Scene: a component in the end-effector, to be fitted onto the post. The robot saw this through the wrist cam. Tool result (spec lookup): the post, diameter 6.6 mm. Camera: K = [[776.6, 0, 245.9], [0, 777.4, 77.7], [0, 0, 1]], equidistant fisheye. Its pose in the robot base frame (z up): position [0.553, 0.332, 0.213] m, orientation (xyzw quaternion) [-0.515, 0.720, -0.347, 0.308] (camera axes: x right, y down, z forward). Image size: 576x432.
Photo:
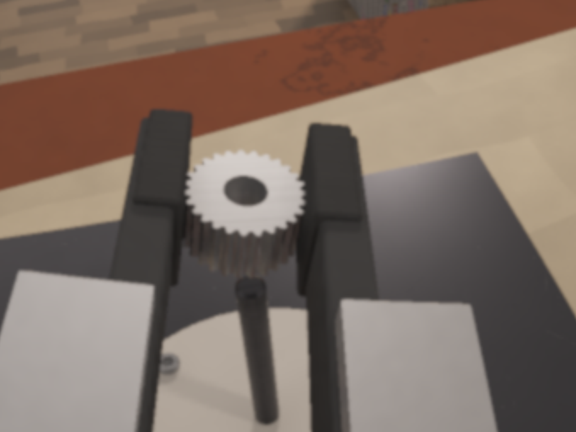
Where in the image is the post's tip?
(250, 284)
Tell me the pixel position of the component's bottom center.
(240, 233)
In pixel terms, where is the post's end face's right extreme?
(262, 283)
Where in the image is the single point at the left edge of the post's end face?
(238, 286)
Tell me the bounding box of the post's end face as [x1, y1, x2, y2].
[238, 275, 262, 293]
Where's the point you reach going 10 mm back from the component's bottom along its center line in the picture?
(245, 193)
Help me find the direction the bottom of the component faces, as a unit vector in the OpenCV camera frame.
[-0.09, 0.81, 0.57]
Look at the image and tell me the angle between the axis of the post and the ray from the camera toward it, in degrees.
40°
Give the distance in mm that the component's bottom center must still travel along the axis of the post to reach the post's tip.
24 mm
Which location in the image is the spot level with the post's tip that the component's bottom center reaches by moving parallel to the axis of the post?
(251, 316)
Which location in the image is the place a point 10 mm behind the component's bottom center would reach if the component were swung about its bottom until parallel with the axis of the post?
(234, 193)
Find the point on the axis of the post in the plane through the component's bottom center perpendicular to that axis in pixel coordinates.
(239, 201)
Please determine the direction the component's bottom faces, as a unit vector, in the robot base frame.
[0.06, 0.17, -0.98]
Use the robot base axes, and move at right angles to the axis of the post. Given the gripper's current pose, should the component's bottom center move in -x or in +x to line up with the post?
+x
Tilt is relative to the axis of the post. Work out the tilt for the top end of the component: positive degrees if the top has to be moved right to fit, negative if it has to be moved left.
-10°
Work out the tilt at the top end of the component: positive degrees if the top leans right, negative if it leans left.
+10°
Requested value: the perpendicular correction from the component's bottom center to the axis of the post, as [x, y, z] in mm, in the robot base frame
[8.1, -2.2, 0.0]
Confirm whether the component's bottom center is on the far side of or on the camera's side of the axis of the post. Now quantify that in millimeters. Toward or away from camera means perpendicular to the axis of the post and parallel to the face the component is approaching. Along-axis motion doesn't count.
Camera's side, 8 mm
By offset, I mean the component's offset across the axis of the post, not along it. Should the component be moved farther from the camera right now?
Yes
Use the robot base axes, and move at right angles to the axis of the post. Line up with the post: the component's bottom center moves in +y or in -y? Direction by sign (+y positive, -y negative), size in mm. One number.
-2
